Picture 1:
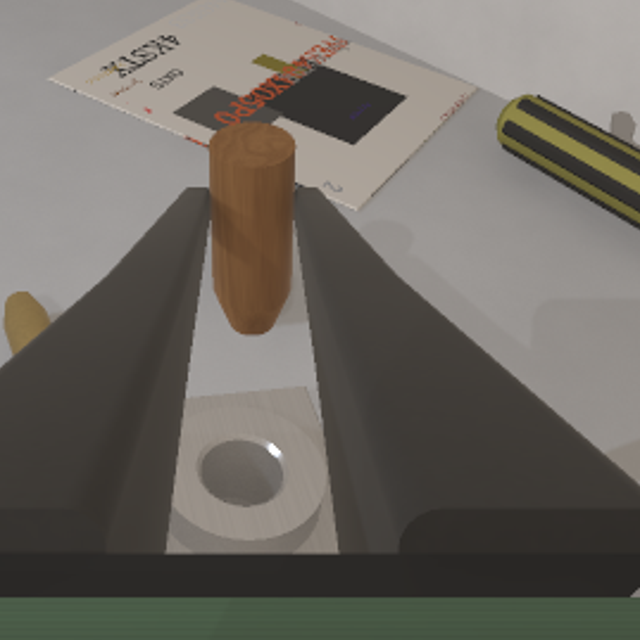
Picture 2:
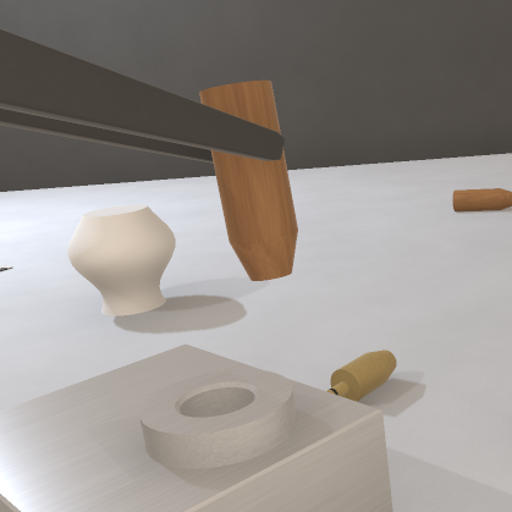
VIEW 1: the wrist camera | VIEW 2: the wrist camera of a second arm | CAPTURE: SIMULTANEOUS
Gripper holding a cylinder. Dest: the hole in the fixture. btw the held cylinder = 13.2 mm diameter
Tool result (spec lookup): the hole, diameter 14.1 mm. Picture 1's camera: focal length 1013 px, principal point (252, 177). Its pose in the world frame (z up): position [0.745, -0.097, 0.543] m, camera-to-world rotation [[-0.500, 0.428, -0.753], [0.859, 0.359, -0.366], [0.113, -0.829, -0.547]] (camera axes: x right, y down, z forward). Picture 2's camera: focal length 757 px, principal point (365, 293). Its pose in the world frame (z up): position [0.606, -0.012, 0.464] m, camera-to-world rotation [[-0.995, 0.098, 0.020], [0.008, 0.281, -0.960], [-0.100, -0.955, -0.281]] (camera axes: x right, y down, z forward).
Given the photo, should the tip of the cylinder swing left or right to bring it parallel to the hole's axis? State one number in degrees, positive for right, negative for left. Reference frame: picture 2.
-2.5

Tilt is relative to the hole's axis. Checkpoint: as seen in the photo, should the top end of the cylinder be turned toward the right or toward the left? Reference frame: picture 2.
right
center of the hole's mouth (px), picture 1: (242, 468)
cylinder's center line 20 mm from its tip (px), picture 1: (252, 225)
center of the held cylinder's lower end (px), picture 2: (271, 276)
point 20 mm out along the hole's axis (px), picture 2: (199, 297)
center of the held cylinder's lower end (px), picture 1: (252, 319)
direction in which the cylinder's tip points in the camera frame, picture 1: [0.00, 0.83, 0.56]
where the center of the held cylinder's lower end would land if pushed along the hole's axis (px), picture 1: (239, 404)
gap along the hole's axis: 20.6 mm
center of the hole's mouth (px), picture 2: (217, 398)

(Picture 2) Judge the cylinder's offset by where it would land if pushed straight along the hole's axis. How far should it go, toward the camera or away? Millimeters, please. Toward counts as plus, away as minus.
+5.5 mm

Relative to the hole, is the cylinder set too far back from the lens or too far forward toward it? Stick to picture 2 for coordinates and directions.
Too far back from the lens, 5.5 mm.
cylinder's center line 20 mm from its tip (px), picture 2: (251, 171)
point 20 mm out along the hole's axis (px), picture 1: (256, 384)
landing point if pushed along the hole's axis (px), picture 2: (285, 376)

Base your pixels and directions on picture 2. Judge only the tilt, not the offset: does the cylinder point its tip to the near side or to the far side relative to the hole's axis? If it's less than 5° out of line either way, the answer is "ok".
near side

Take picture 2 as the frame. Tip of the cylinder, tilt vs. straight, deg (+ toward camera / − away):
6.0°
